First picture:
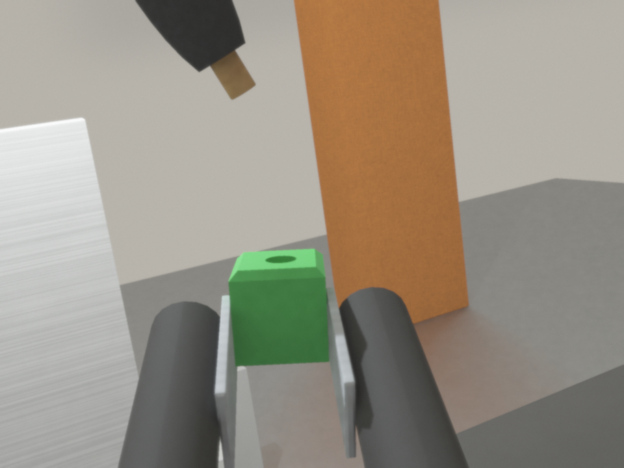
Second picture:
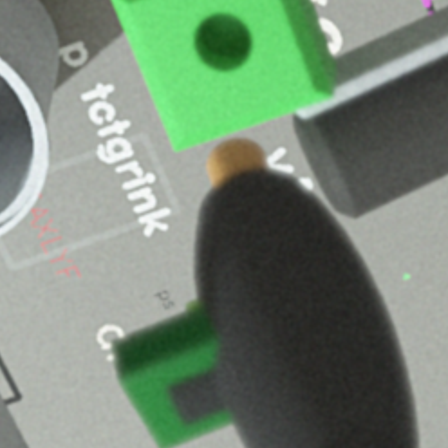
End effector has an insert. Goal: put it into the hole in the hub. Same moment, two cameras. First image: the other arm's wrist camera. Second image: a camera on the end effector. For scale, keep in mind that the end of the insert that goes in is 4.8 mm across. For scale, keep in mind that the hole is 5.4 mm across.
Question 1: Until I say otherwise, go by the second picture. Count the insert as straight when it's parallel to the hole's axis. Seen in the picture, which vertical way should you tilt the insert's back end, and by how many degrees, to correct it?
Up, 25°

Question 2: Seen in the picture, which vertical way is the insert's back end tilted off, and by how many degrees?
Down, 25°

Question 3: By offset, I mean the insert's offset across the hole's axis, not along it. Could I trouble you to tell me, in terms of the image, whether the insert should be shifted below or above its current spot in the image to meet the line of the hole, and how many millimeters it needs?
Above, 3.8 mm

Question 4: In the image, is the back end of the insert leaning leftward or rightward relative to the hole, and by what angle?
Rightward, 14°
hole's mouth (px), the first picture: (280, 259)
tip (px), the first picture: (243, 92)
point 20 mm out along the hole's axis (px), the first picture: (274, 142)
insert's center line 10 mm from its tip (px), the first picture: (209, 37)
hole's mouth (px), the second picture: (223, 42)
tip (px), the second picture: (235, 160)
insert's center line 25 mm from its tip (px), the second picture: (314, 379)
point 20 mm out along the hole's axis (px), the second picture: (206, 90)
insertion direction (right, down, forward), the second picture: [-0.09, -0.42, 0.90]
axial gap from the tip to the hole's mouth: 28.3 mm
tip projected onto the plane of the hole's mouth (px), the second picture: (254, 83)
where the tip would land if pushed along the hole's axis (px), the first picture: (254, 262)
